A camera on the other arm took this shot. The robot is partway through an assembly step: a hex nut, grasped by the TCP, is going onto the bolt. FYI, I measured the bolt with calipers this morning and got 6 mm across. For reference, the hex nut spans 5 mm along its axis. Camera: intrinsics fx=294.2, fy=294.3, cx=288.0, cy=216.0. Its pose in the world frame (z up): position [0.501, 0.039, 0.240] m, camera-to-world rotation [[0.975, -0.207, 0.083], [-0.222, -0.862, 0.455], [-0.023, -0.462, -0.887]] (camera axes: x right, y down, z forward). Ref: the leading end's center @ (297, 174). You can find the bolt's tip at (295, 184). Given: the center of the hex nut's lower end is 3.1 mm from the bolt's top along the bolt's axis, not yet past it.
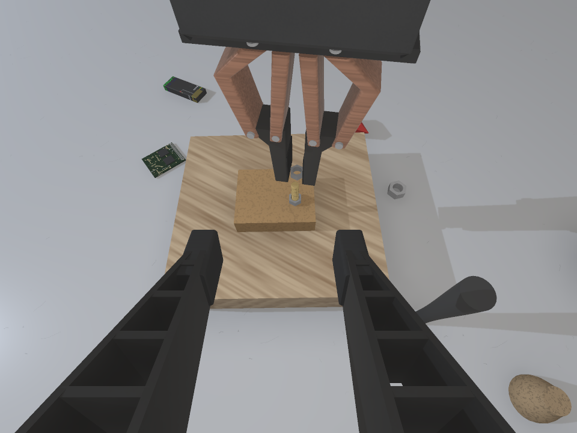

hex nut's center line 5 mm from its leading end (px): (297, 170)
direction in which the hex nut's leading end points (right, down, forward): [0.03, 0.46, 0.89]
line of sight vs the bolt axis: 34 degrees
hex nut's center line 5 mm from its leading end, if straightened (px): (297, 170)
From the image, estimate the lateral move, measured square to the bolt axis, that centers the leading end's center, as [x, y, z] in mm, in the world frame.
[-3.2, -6.4, 0.0]
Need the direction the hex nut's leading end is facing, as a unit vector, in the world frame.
[0.01, 0.00, -1.00]
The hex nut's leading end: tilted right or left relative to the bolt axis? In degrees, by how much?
Can't tell exactly from this view: somewhere between 22 degrees left and 9 degrees right. A closer look or another angle would help.
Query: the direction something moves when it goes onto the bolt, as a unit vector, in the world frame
[0.00, 0.00, -1.00]
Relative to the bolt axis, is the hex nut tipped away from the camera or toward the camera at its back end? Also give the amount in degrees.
Can't tell exactly from this view: somewhere between 25 degrees toward and 5 degrees away. A closer look or another angle would help.
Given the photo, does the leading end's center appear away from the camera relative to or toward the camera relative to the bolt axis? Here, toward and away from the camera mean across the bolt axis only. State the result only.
away
